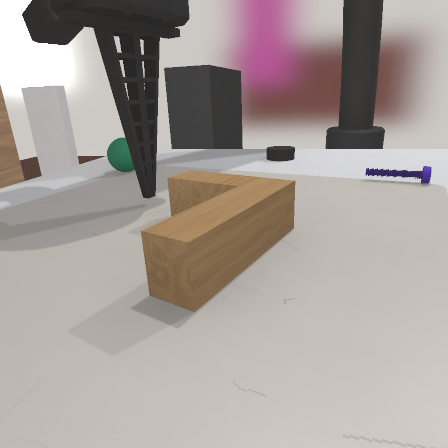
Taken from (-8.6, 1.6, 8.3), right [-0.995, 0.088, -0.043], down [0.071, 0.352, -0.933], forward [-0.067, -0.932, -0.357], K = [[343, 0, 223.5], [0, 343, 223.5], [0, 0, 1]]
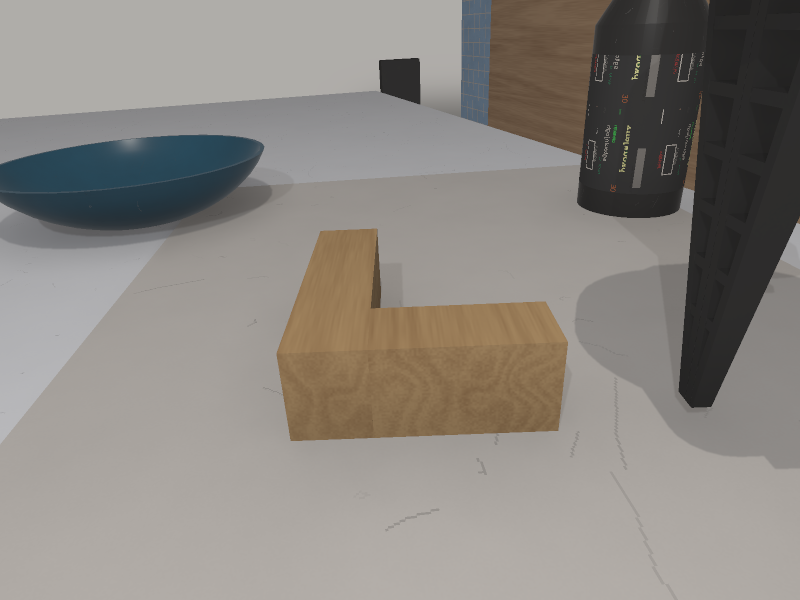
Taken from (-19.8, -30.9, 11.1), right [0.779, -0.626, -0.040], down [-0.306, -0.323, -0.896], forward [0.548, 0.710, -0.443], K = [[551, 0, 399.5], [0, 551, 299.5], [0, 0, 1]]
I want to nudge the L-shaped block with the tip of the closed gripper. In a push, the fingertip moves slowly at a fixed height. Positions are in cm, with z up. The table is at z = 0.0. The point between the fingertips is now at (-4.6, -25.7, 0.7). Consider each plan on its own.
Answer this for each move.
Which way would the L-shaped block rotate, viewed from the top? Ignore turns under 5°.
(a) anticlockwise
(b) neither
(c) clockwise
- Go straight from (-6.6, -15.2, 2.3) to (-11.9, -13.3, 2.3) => a
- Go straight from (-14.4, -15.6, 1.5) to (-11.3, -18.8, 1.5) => a
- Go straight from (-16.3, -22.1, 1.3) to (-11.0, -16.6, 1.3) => c
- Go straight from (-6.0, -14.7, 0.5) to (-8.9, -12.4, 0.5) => a
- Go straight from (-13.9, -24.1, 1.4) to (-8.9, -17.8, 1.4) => a
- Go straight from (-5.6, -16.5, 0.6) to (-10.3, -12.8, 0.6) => a
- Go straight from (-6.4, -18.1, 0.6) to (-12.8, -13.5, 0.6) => a
